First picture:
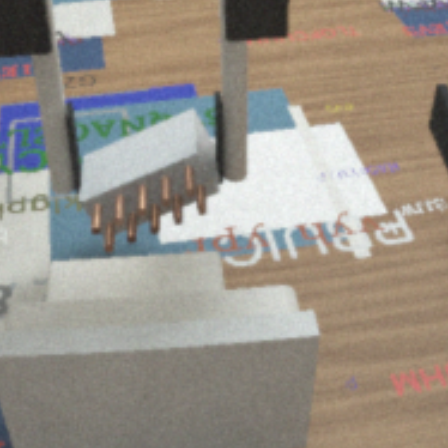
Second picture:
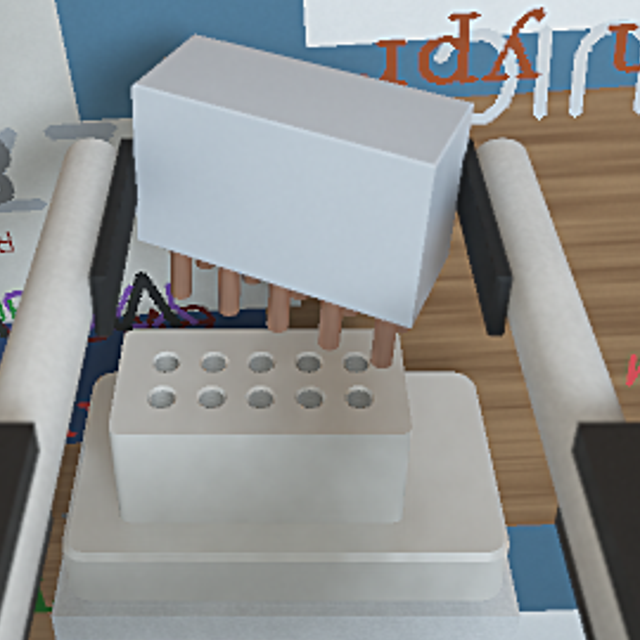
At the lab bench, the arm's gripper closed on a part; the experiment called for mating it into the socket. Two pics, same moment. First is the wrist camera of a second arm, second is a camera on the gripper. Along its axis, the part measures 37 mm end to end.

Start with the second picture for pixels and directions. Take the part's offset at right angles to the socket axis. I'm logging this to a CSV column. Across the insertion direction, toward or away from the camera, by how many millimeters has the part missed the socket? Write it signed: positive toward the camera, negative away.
6.5
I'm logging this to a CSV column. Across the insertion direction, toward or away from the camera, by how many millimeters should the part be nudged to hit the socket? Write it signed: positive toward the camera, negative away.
-6.5
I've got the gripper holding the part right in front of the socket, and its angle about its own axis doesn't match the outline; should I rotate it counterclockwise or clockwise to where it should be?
Rotate it 24° counterclockwise.
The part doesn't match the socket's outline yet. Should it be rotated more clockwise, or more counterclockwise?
It should be rotated more counterclockwise.
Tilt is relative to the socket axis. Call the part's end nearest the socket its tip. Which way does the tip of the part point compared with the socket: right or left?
Left
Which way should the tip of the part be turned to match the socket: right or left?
Right
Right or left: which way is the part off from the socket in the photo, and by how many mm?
Right, 4.4 mm
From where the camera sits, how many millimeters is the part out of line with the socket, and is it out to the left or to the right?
4.4 mm, to the right
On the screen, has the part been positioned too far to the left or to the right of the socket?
It has been positioned too far to the right.
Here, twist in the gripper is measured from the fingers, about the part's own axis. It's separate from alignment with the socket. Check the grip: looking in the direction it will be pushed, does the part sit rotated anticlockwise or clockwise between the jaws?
It sits rotated clockwise between the jaws.
